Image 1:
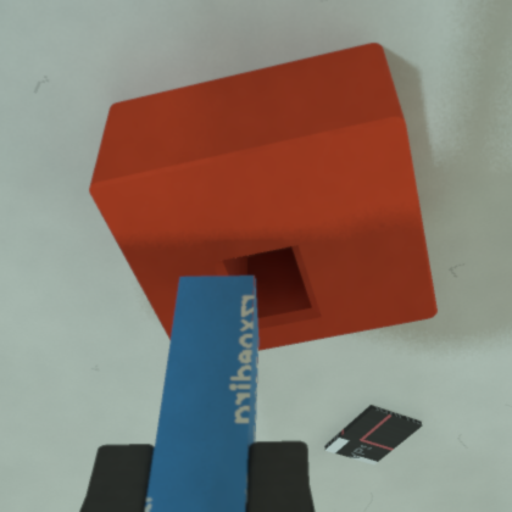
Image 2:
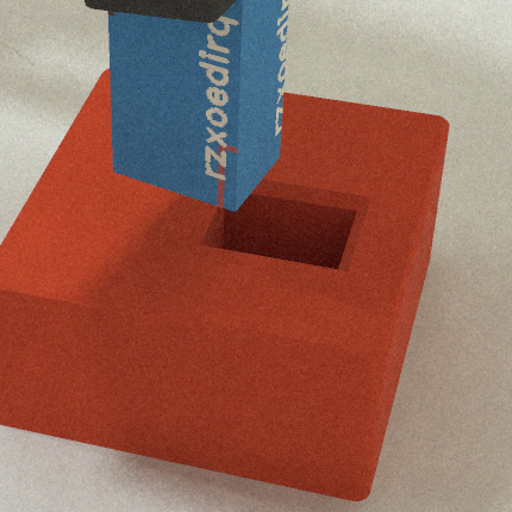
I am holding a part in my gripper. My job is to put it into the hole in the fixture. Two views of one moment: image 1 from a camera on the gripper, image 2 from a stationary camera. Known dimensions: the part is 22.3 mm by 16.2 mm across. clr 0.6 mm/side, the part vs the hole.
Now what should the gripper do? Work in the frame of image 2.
Tilt the part's back end 3° away from the camera, pivoting on its tip. Turn it 13° counterclockwise, as seen from its back end. Shift the part 14.3 mm right and 5.4 mm away from the camera. Then guide it straight in.
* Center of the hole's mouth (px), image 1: x=268, y=290
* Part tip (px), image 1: x=221, y=307
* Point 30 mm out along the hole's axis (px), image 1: x=272, y=394
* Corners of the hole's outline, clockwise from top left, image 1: x=221, y=266, x=291, y=252, x=312, y=313, x=247, y=326
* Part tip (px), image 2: x=196, y=167
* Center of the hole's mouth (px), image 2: x=280, y=219
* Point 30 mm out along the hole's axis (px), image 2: x=290, y=68
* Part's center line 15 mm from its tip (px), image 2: x=197, y=91
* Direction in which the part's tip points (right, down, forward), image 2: [0.04, 0.75, 0.66]
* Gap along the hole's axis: 13.9 mm
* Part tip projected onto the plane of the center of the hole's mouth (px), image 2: x=194, y=234
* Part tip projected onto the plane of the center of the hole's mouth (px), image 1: x=222, y=262
